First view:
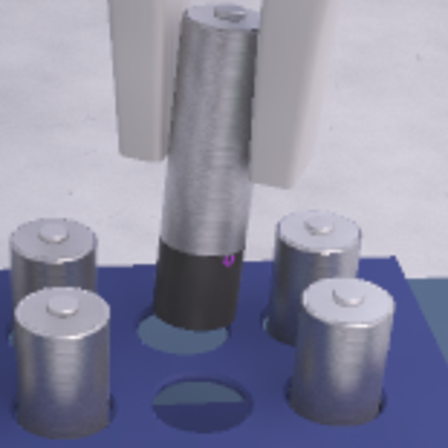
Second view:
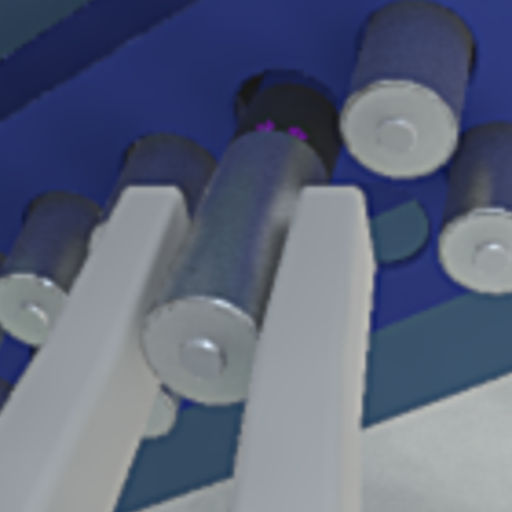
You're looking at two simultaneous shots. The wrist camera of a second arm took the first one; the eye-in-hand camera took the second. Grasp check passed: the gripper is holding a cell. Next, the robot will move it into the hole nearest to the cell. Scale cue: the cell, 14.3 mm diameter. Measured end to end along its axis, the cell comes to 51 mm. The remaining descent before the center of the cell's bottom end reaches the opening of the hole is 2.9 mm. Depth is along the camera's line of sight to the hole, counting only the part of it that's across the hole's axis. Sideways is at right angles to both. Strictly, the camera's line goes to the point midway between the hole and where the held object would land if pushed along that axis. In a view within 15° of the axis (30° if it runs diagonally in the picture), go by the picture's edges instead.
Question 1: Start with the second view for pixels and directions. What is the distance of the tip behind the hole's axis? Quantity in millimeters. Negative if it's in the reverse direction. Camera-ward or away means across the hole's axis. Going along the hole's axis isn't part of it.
-1.1
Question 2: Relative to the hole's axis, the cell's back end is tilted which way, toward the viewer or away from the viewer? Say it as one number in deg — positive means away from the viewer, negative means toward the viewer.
-6.7
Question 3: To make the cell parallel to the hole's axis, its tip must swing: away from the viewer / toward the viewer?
Toward
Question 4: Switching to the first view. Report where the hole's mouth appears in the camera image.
[182, 326]
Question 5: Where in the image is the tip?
[193, 313]
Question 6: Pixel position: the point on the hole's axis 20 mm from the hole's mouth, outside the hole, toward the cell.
[188, 223]
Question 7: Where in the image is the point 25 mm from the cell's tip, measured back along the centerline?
[210, 173]
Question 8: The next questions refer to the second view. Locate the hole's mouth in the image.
[286, 119]
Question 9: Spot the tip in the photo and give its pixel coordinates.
[293, 128]
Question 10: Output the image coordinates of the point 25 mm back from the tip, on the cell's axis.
[254, 226]
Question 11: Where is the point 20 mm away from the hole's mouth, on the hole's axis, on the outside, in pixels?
[255, 209]
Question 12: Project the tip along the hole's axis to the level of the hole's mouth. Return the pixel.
[298, 116]
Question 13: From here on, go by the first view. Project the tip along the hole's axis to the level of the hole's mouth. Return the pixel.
[192, 327]
